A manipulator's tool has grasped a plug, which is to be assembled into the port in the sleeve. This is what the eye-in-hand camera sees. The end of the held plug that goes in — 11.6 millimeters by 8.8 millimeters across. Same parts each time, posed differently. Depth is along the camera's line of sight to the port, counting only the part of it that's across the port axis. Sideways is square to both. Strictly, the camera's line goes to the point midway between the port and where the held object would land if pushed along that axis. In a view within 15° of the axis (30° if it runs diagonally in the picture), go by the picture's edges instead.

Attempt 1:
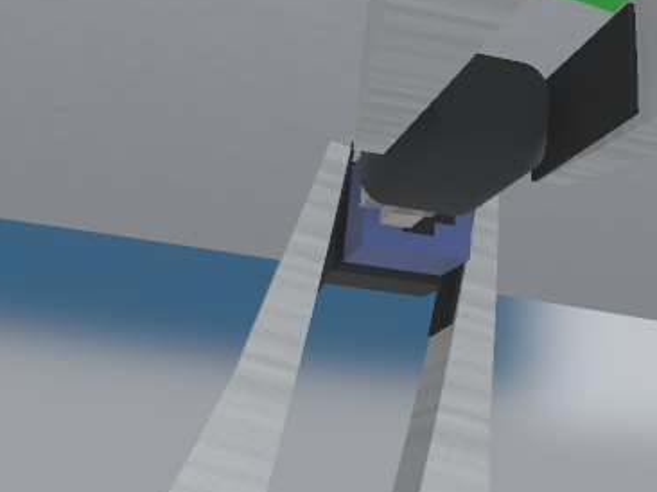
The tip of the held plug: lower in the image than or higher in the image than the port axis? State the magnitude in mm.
Higher, 1.0 mm
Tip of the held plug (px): [397, 192]

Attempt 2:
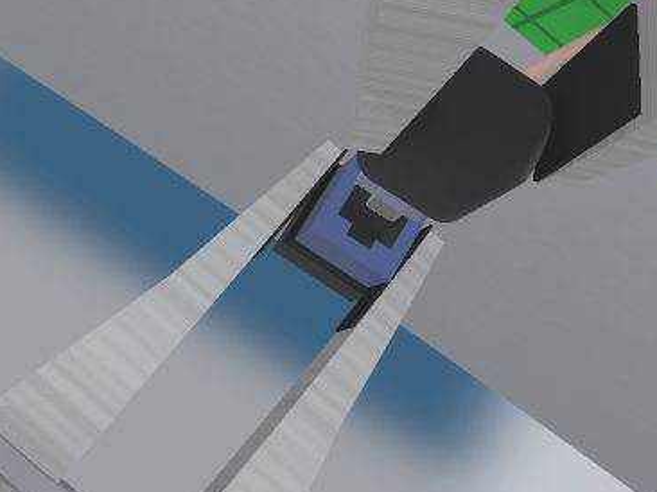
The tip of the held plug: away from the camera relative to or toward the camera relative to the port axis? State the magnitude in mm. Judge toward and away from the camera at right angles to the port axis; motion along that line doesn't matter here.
Toward, 1.9 mm
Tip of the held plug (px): [394, 185]

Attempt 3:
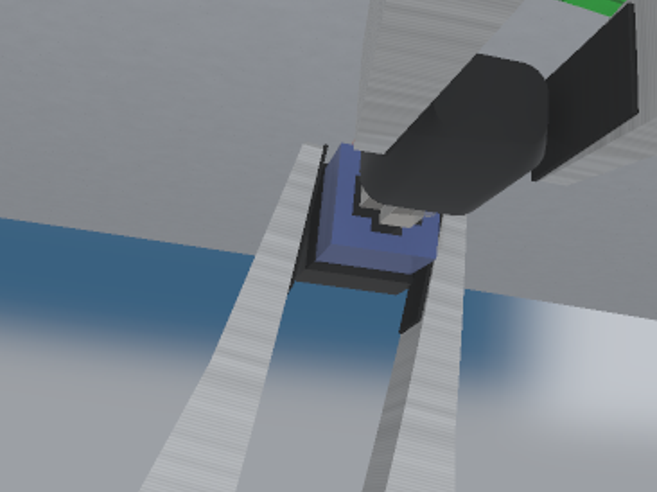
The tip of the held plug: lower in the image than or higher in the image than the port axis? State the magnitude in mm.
0.0 mm
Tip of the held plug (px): [397, 192]

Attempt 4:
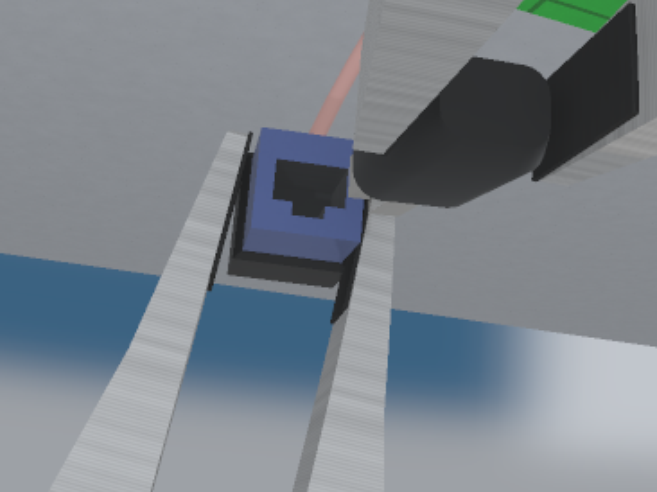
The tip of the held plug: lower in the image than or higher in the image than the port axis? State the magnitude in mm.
Lower, 0.7 mm
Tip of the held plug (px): [384, 181]

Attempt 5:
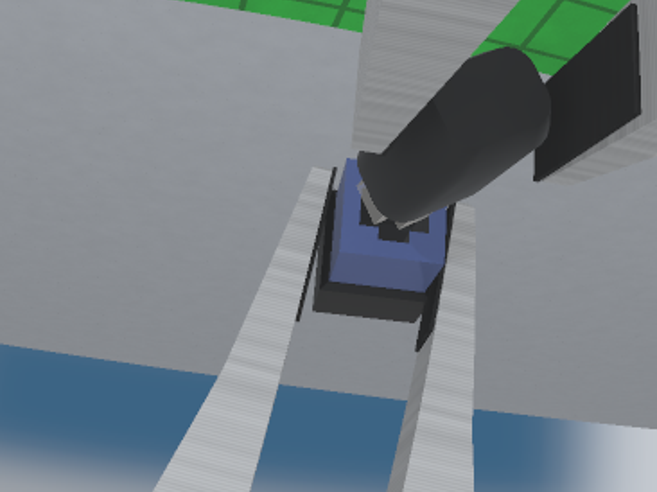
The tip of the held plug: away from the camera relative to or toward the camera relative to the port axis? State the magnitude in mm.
Toward, 1.3 mm
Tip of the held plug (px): [396, 192]

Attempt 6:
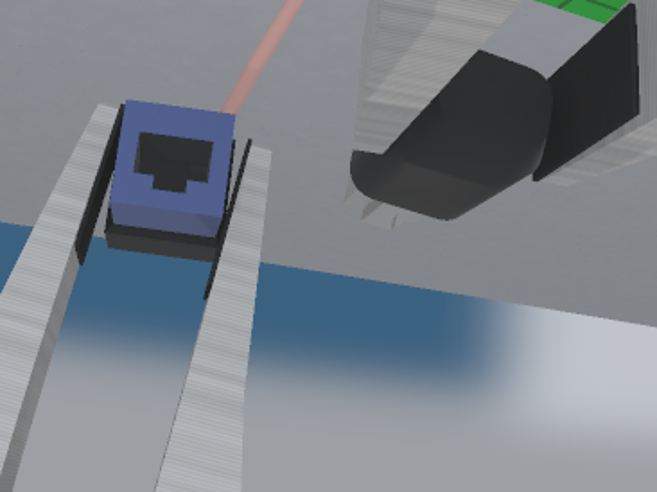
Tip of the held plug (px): [382, 193]

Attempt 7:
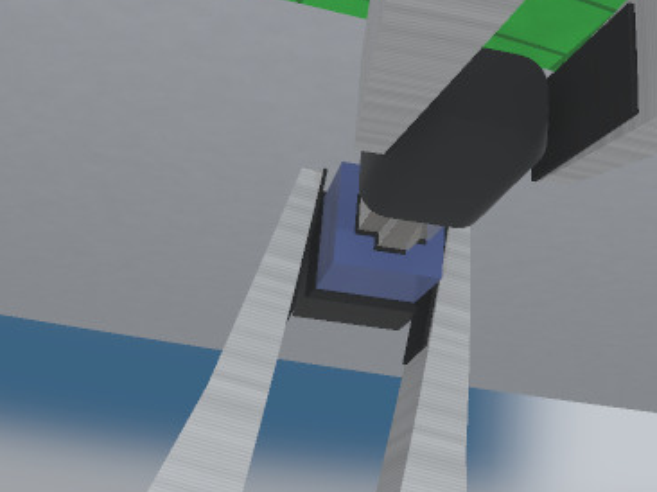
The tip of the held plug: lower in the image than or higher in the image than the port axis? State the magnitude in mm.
Lower, 0.1 mm
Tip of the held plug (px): [395, 215]
